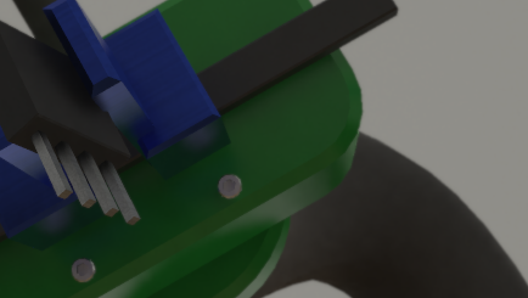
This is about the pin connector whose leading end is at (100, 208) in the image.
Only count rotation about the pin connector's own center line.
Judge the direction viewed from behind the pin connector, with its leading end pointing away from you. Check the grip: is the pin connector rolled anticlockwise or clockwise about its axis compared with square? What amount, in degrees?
clockwise, 20°
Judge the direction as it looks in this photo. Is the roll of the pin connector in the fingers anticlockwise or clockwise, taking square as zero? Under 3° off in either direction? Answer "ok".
anticlockwise
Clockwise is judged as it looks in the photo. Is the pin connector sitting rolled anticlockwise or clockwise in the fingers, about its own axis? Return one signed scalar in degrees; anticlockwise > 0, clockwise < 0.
20
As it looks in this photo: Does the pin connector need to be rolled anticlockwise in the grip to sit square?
no
